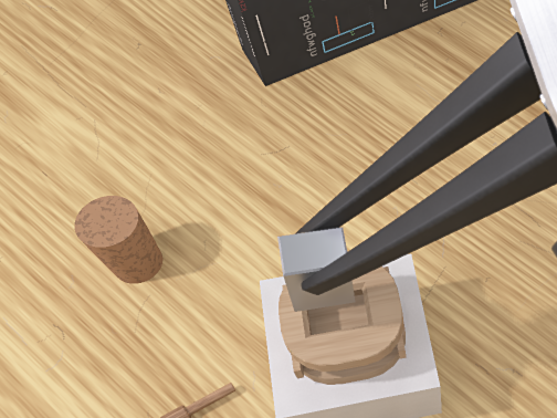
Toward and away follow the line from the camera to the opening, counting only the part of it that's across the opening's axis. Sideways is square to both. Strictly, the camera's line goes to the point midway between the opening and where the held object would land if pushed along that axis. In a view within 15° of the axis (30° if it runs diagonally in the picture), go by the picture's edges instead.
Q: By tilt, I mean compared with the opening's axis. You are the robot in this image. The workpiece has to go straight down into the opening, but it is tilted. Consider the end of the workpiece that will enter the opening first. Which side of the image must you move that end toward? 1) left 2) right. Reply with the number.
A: 2
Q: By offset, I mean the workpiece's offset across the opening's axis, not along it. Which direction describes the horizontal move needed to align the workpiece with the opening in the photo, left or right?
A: Right
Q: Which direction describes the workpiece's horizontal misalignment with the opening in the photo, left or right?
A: Left
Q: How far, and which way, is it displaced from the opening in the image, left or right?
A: 3 mm left
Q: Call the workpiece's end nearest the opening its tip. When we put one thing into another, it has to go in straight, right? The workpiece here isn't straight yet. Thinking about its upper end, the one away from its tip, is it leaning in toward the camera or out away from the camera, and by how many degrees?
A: In toward the camera, 2 degrees.
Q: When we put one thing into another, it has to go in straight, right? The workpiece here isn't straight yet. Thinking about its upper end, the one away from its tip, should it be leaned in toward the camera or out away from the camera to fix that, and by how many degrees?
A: Out away from the camera, 2 degrees.
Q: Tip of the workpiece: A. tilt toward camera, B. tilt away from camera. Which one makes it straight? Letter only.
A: A
